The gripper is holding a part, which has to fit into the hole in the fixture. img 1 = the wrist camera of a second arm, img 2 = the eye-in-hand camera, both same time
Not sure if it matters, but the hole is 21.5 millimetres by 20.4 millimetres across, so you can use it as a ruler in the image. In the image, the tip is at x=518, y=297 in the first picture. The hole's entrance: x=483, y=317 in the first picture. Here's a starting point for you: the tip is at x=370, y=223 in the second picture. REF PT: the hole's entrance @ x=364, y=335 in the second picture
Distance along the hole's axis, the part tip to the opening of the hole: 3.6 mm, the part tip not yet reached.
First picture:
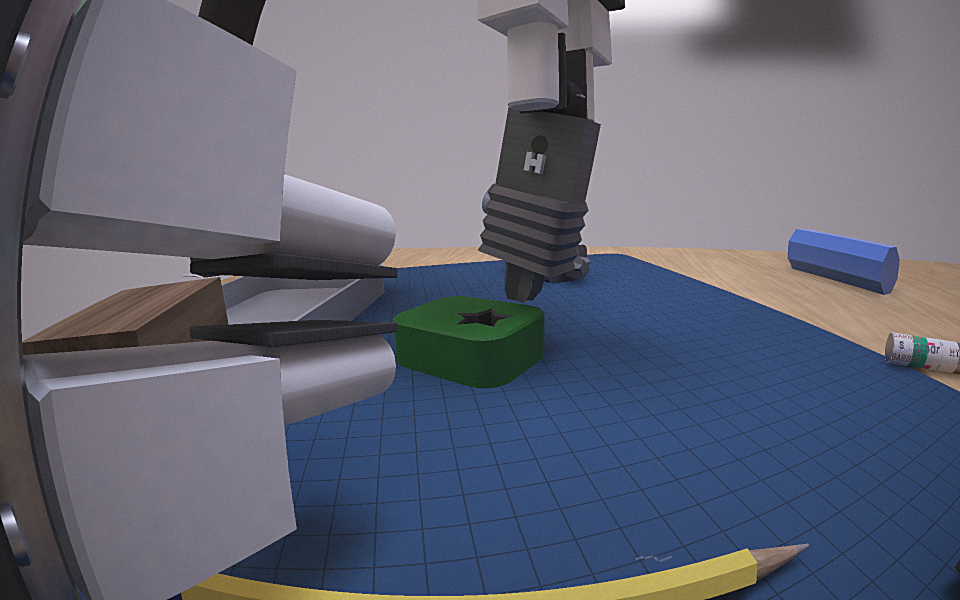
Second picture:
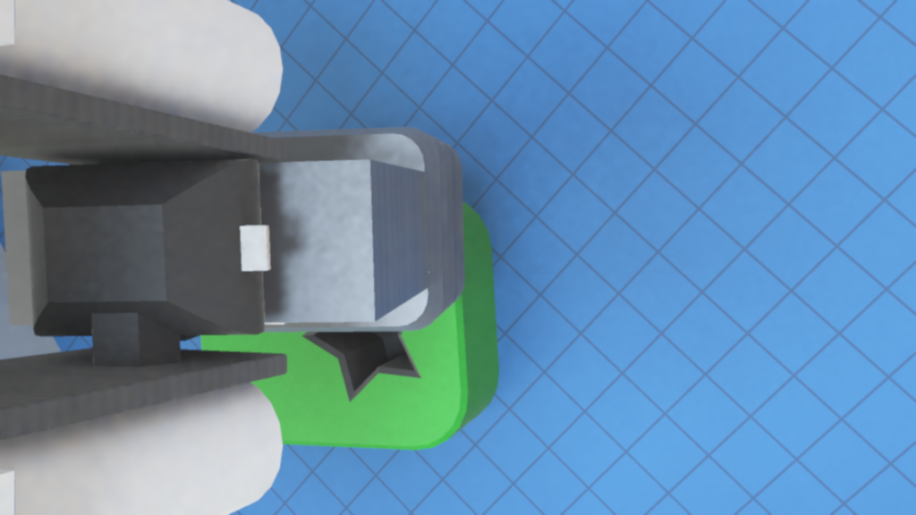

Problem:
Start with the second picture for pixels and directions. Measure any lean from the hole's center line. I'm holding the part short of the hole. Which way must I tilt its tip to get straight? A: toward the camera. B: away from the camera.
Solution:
A

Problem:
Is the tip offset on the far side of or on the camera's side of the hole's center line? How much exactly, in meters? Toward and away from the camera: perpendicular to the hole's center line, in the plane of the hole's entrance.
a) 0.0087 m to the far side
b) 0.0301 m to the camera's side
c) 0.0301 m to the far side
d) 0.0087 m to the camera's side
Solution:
d

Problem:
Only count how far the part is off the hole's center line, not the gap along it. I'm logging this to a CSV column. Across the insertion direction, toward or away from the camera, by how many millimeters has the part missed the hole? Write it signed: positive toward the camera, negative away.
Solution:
8.7

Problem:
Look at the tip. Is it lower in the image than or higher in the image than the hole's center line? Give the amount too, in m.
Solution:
0.0191 m higher

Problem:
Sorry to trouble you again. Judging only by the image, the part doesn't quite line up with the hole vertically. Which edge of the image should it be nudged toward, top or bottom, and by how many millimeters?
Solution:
Bottom, 19.1 mm

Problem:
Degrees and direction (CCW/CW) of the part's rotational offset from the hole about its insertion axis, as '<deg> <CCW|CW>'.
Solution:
2 CW

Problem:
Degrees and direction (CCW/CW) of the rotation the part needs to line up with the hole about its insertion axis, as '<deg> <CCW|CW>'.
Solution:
2 CCW
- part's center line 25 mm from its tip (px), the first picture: x=530, y=242
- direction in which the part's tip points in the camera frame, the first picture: [-0.16, 0.92, 0.37]
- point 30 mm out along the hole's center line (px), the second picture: x=277, y=370
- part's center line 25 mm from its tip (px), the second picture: x=334, y=228
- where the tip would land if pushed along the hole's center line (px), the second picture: x=379, y=222
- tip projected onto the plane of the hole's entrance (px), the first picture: x=518, y=306

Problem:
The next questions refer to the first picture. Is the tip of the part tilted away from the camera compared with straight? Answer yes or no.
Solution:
yes

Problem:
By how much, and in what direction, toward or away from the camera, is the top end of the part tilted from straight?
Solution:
6° toward the camera

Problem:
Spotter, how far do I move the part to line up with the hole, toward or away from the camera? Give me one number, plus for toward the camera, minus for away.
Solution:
+14.7 mm
